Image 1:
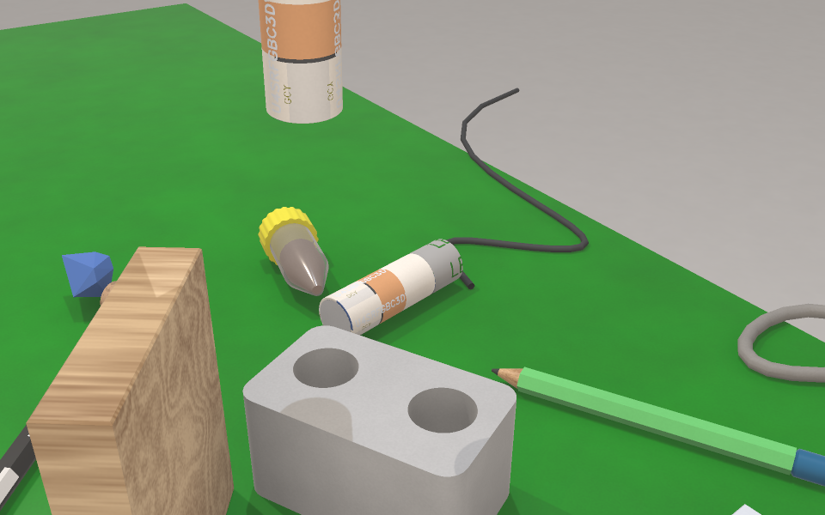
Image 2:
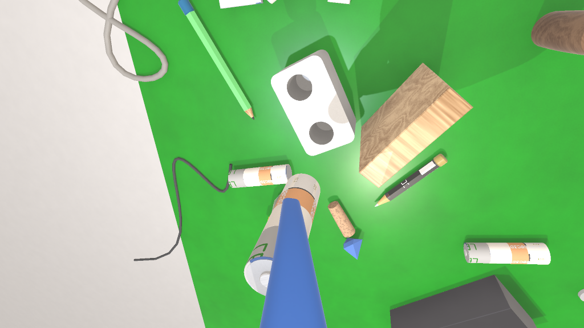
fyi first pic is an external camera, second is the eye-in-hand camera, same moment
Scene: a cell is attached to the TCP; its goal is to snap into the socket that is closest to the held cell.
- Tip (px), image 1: (304, 108)
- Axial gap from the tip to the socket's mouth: 8.92 cm
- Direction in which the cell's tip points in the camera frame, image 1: [-0.02, 0.84, 0.54]
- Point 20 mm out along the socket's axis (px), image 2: (317, 142)
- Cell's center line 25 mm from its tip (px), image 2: (294, 212)
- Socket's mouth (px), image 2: (321, 133)
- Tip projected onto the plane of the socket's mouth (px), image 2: (323, 134)
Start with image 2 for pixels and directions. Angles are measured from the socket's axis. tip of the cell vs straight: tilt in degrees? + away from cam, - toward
+3°
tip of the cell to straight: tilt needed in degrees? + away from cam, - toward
-3°
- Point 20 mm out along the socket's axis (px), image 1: (323, 316)
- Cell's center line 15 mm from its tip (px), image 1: (302, 56)
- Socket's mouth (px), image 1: (326, 367)
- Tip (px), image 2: (303, 188)
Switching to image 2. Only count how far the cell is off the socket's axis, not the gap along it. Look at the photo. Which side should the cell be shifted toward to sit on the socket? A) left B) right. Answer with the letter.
A
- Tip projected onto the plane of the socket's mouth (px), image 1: (320, 368)
